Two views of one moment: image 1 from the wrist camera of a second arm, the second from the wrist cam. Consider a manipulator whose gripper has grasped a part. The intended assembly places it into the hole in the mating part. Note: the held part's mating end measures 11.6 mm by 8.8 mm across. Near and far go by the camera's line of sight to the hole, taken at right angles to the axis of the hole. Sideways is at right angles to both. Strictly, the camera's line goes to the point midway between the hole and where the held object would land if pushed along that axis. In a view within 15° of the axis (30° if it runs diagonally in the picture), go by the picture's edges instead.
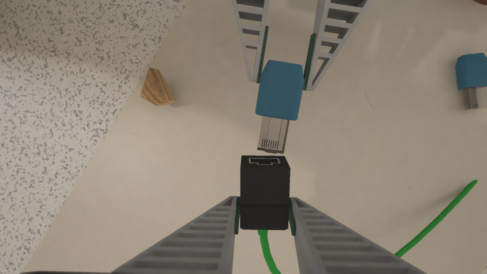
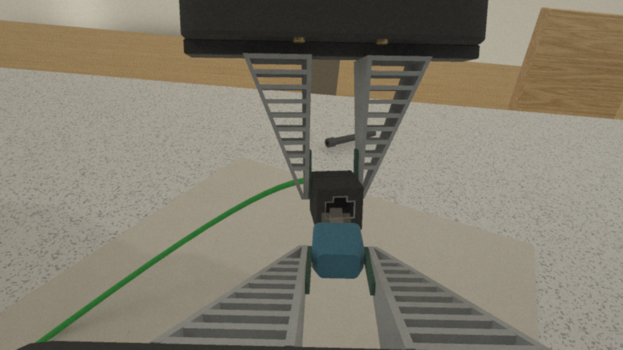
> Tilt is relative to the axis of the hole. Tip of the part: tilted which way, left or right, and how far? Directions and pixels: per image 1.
8° to the left
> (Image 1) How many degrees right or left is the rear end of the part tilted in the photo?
8° right.
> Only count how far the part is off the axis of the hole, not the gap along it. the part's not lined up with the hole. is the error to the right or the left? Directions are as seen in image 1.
to the right
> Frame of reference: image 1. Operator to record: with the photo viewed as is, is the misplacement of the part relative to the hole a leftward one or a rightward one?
Rightward
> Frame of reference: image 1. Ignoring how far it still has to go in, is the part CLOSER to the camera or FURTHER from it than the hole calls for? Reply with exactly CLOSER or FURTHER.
FURTHER
